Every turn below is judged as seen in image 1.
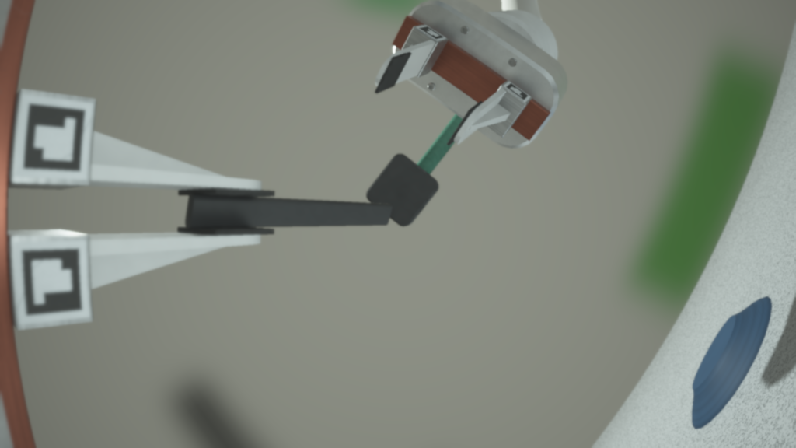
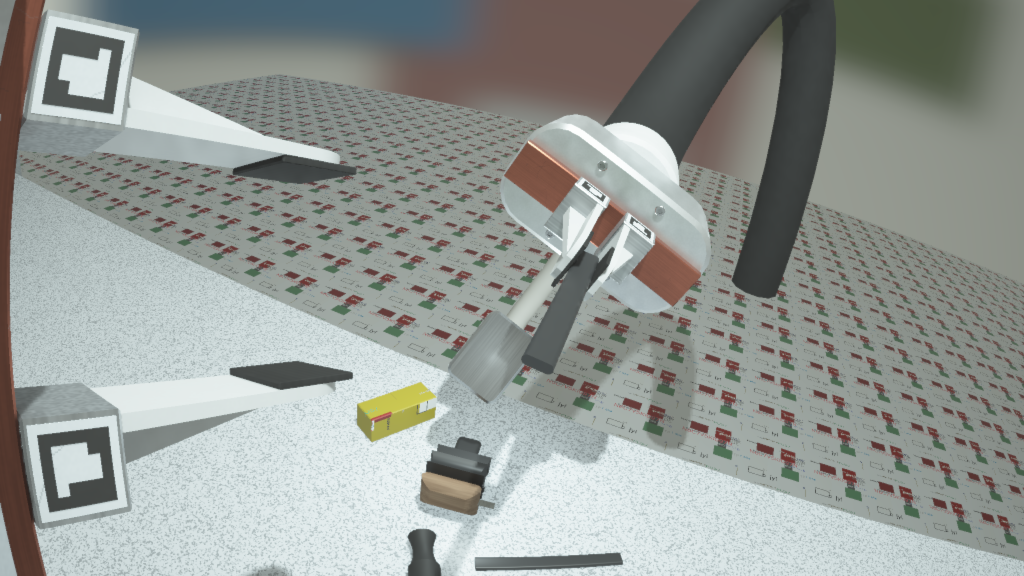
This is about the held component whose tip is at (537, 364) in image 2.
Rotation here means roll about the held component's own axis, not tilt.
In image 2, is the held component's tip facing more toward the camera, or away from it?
Toward
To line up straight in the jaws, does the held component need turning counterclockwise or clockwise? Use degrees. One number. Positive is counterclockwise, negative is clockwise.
+15
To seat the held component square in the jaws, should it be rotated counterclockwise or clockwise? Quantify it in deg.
15° counterclockwise
